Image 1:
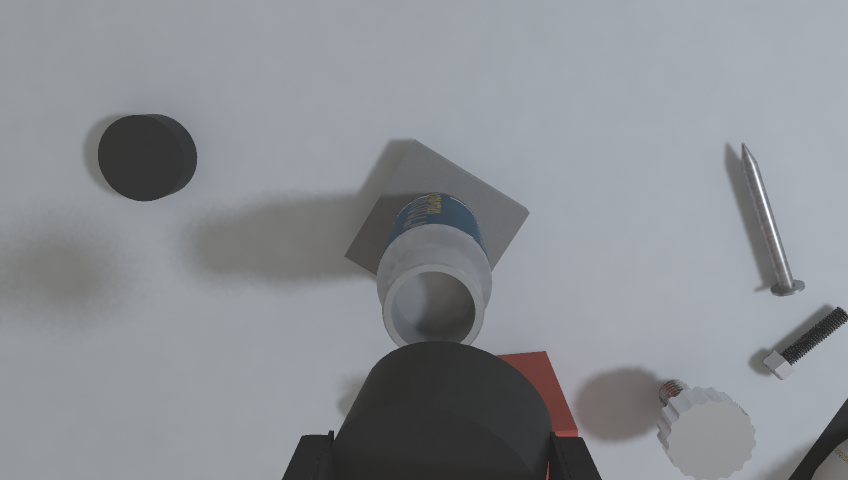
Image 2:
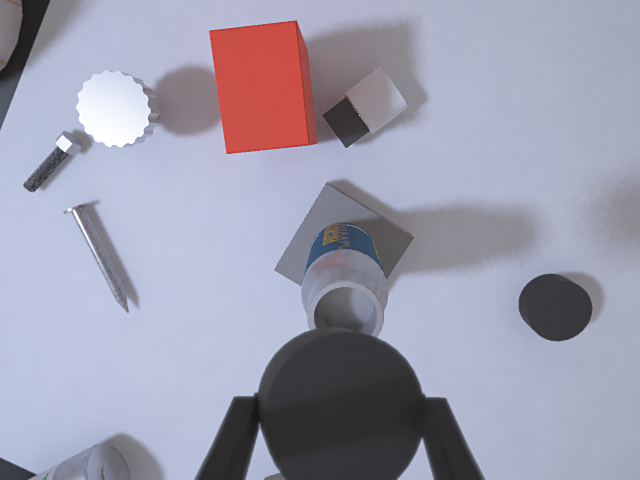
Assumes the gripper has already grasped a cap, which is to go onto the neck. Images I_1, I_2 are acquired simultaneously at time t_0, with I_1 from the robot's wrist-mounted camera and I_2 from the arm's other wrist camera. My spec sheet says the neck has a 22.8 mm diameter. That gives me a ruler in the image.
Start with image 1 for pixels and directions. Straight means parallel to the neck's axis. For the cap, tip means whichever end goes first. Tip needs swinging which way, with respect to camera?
Away from the camera.

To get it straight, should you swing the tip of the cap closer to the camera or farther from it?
farther

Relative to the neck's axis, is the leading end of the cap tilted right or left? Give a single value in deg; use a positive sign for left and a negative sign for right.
-14
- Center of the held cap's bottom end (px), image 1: (454, 418)
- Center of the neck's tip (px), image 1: (433, 312)
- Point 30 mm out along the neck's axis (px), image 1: (431, 364)
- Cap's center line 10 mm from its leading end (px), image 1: (438, 469)
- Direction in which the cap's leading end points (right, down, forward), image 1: [0.26, -0.47, 0.84]
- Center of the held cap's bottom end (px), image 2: (329, 400)
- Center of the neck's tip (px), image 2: (345, 317)
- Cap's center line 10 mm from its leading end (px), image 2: (342, 411)
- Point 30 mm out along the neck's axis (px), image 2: (346, 360)
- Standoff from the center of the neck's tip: 49.9 mm
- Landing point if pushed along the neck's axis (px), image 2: (332, 316)
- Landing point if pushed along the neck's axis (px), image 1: (450, 314)

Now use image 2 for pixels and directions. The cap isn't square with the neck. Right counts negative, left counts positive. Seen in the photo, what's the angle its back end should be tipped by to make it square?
14°
